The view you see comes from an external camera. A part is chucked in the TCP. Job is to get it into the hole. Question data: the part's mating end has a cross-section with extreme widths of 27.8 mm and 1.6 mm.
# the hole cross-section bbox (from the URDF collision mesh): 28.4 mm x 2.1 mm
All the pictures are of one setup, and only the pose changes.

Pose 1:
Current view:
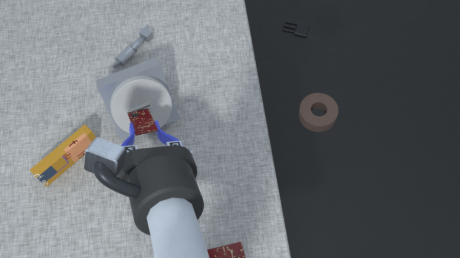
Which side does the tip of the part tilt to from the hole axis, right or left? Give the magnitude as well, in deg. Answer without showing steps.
0 deg

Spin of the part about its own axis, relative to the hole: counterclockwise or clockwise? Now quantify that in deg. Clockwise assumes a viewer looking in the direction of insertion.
11 deg clockwise

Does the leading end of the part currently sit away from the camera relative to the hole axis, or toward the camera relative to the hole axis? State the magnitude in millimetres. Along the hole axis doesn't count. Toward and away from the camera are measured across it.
3.4 mm toward
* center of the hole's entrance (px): (140, 109)

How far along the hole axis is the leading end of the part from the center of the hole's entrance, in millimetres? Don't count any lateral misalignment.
Can't tell exactly from this far: probably 0 to 19 mm. A closer look would settle it.

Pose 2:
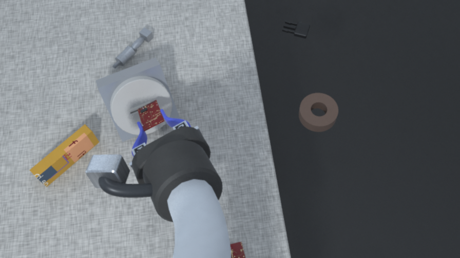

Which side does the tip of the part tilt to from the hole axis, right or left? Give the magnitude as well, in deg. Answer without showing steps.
2 deg right

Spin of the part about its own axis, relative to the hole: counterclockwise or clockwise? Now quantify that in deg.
7 deg counterclockwise

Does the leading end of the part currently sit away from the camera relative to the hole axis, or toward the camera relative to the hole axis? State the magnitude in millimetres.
6.0 mm toward
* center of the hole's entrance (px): (140, 109)

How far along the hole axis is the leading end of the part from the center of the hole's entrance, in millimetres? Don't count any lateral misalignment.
Can't tell exactly from this far: probably 0 to 19 mm. A closer look would settle it.

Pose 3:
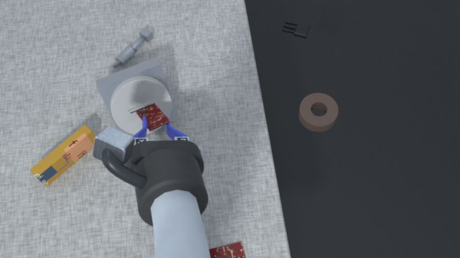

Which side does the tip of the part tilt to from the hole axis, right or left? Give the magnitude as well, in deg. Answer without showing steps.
6 deg left

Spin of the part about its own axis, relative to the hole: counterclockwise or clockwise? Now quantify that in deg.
0 deg

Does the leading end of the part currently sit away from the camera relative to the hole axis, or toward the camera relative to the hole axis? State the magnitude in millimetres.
0.7 mm toward
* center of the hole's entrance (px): (140, 109)

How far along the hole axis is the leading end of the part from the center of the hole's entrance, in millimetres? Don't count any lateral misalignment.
Can't tell exactly from this far: probably 0 to 13 mm. A closer look would settle it.

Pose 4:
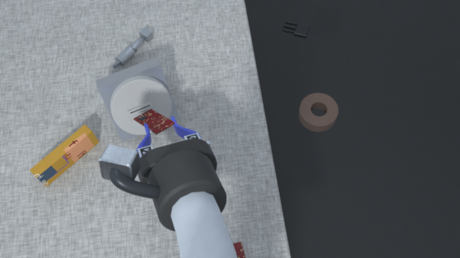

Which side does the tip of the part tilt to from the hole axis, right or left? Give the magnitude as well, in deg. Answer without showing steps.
17 deg left

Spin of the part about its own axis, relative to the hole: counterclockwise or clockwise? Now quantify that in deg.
1 deg clockwise

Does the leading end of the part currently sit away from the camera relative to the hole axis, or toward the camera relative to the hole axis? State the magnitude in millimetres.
0.0 mm
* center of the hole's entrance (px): (140, 109)

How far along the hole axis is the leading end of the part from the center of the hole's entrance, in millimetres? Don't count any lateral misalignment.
Can't tell exactly from this far: probably 0 to 27 mm. A closer look would settle it.

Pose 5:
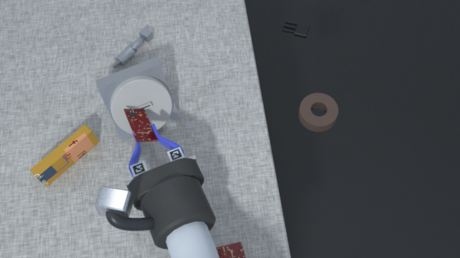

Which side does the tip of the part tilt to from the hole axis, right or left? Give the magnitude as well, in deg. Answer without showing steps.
1 deg left

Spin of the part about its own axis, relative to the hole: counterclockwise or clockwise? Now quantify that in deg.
30 deg clockwise

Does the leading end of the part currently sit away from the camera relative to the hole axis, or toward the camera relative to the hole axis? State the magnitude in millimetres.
5.2 mm toward
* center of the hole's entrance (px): (140, 109)

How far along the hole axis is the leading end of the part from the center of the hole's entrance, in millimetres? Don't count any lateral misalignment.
Can't tell exactly from this far: probably 0 to 14 mm. A closer look would settle it.

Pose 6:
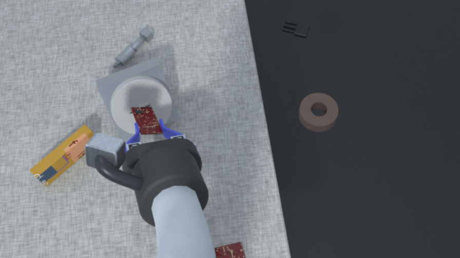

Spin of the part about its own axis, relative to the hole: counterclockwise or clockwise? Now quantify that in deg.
24 deg clockwise

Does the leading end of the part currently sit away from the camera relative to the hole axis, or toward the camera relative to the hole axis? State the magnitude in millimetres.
3.6 mm toward
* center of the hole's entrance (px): (140, 109)

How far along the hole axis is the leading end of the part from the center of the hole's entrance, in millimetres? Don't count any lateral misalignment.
Can't tell exactly from this far: probably 0 to 14 mm. A closer look would settle it.

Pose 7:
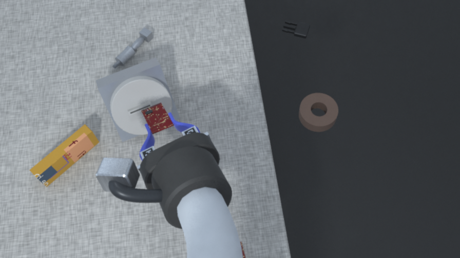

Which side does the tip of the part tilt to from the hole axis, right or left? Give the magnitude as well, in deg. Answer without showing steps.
1 deg left

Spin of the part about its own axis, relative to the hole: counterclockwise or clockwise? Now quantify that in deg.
1 deg clockwise

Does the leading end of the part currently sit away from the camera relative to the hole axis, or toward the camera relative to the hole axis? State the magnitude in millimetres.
5.4 mm toward
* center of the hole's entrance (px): (140, 109)

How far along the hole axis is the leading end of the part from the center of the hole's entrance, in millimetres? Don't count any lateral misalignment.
Can't tell exactly from this far: probably 0 to 28 mm. A closer look would settle it.

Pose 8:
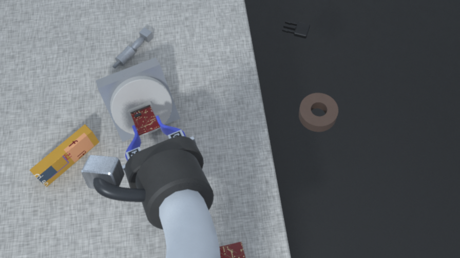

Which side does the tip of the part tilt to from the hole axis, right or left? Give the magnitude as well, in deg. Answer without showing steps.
0 deg

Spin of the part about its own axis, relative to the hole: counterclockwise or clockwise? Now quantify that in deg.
0 deg

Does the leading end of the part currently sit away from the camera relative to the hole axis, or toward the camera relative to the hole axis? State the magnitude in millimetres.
0.0 mm
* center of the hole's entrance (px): (140, 109)

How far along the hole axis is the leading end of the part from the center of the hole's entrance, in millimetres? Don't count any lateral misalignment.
Can't tell exactly from this far: probably 0 to 13 mm. A closer look would settle it.
